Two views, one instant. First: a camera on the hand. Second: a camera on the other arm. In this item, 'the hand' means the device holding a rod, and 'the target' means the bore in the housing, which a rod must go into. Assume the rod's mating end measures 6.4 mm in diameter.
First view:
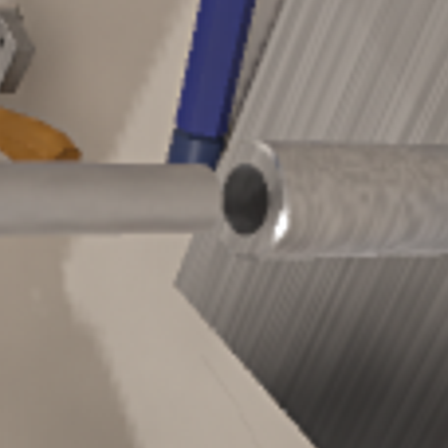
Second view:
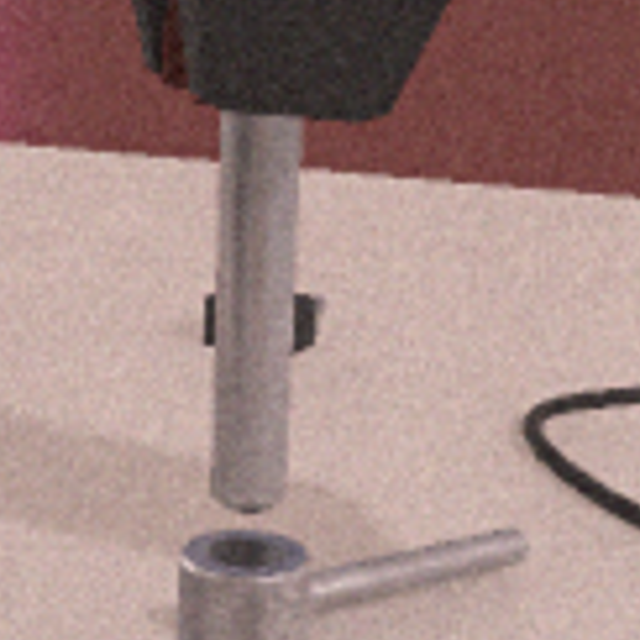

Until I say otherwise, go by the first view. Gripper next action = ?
It's lined up and straight, so guide it straight in.
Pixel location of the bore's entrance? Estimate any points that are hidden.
(245, 199)
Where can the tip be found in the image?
(208, 198)
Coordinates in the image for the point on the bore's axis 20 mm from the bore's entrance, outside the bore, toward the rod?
(62, 199)
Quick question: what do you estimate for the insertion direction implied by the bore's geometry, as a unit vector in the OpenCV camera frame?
[0.85, 0.00, 0.52]
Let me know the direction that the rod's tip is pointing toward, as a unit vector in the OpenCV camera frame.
[0.85, 0.00, 0.52]
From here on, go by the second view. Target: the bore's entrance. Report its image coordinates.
(245, 552)
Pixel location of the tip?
(248, 504)
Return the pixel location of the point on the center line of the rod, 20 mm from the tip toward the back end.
(255, 271)
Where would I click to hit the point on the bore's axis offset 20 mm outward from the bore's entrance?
(253, 324)
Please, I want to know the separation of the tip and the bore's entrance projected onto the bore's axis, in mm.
4
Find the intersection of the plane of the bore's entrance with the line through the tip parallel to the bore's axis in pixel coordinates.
(246, 552)
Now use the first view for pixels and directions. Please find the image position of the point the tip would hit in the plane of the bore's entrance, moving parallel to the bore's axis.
(245, 198)
